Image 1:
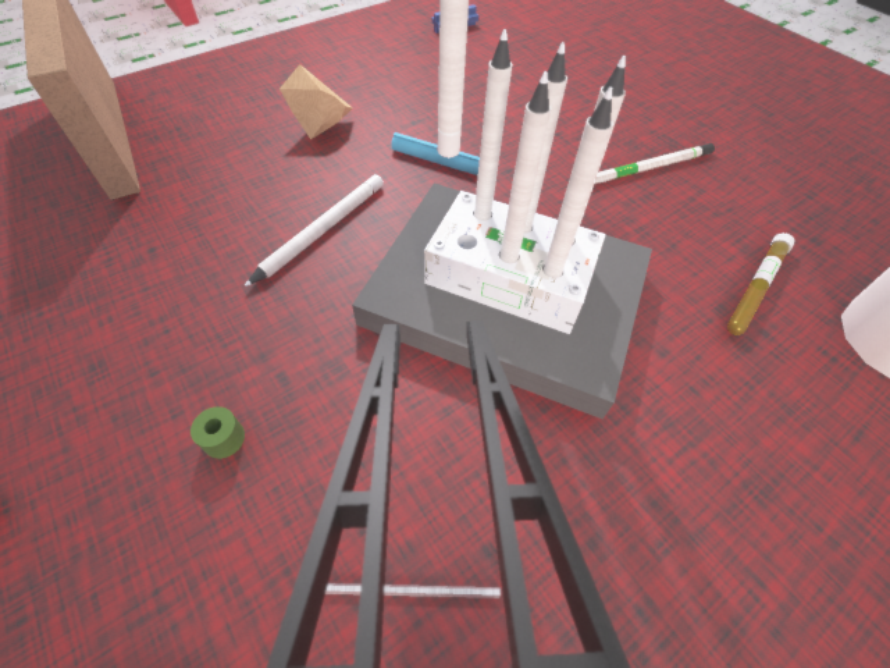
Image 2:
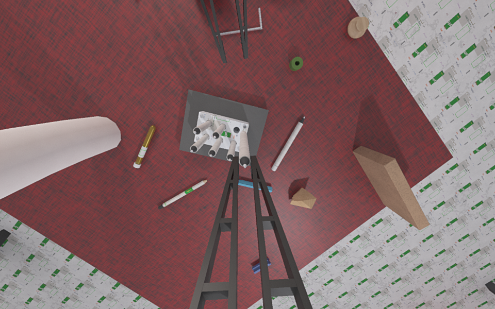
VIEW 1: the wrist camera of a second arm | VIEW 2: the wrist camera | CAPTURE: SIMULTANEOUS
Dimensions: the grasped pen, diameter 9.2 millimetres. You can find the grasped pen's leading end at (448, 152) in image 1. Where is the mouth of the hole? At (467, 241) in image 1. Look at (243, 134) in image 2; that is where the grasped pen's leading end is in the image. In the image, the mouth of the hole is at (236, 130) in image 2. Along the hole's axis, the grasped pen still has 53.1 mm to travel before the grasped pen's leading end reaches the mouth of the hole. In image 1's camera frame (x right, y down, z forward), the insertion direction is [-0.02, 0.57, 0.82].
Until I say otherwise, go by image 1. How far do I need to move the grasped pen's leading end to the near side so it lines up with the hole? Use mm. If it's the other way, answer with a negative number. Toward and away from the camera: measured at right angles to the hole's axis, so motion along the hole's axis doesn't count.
-1.4
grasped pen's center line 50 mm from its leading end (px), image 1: (453, 21)
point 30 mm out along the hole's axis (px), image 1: (471, 195)
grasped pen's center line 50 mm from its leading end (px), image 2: (243, 143)
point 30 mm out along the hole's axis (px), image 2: (235, 133)
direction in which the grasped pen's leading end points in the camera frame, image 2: [-0.03, -0.31, 0.95]
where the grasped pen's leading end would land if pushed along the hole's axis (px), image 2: (243, 128)
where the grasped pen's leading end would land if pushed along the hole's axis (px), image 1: (445, 242)
